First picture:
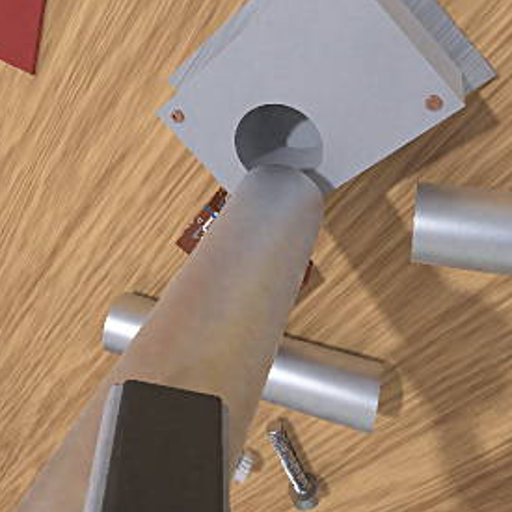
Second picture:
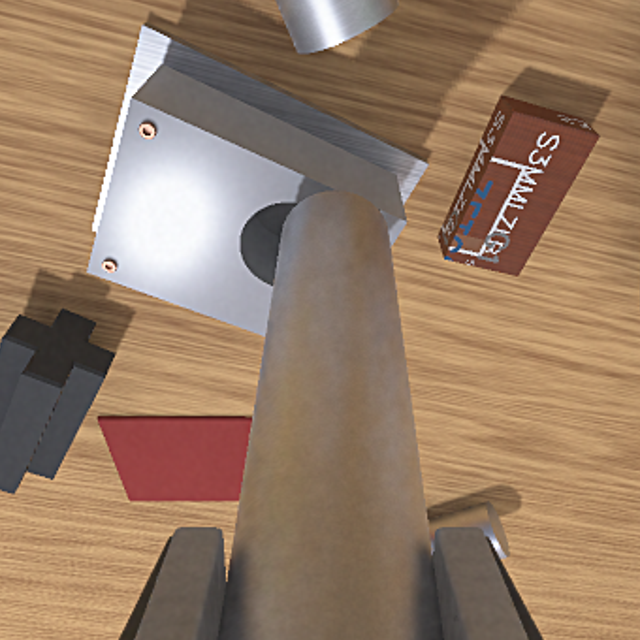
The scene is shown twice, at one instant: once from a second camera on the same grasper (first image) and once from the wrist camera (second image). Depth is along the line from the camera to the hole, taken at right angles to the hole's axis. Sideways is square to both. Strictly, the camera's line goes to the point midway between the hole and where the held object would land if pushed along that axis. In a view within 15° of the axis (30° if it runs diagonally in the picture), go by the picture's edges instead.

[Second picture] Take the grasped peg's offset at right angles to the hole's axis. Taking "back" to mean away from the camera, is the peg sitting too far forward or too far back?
too far forward
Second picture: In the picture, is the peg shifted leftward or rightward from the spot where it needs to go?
It's shifted rightward.
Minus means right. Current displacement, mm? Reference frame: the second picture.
-12 mm
